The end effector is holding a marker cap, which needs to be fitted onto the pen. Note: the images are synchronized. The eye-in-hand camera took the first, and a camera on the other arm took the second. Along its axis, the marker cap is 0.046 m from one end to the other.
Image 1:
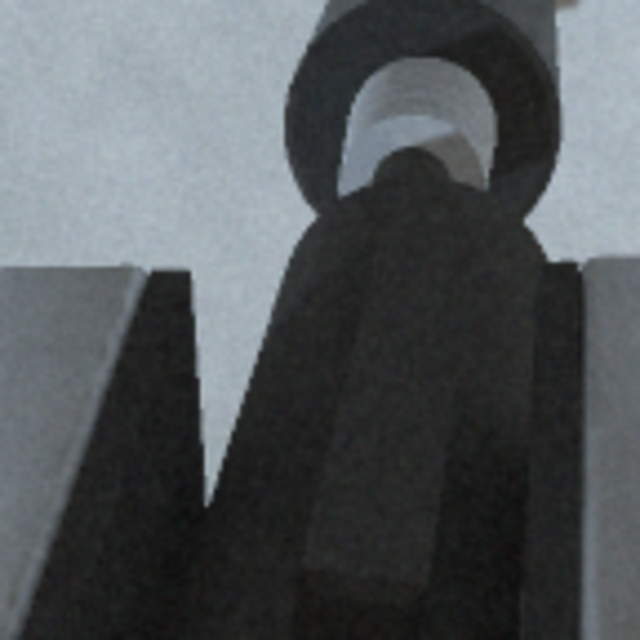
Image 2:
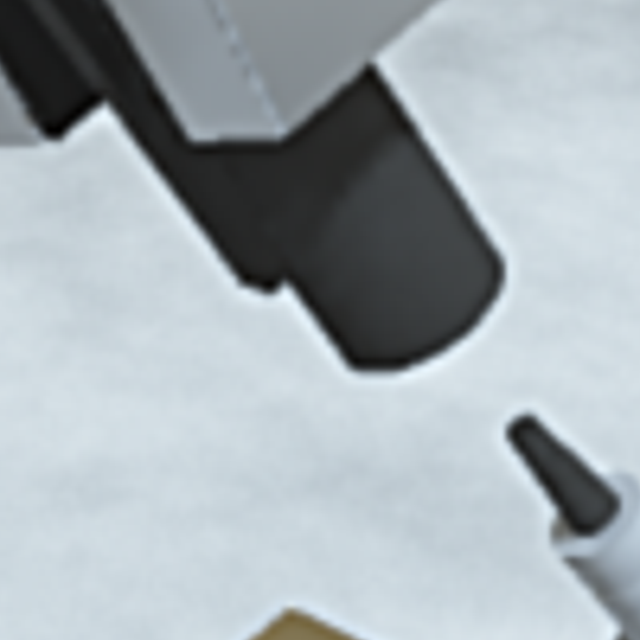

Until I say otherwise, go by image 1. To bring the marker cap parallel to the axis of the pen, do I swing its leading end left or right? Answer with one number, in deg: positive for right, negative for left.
-2
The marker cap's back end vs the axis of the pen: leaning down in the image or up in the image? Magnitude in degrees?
Down, 6 degrees
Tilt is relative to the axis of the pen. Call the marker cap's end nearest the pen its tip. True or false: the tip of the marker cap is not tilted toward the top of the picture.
False
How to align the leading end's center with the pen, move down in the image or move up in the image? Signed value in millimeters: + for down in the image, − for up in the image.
-0.8
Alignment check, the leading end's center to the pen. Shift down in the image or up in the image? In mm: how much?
Up, 0.8 mm
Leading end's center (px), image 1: (420, 306)
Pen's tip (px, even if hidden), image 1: (403, 231)
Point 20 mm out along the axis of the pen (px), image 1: (382, 344)
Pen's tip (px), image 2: (520, 426)
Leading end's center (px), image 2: (424, 311)
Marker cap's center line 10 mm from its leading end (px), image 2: (346, 198)
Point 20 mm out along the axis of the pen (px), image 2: (348, 228)
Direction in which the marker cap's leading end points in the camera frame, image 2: [0.54, 0.69, 0.49]
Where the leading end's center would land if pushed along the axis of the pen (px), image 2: (514, 416)
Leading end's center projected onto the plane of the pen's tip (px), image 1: (428, 247)
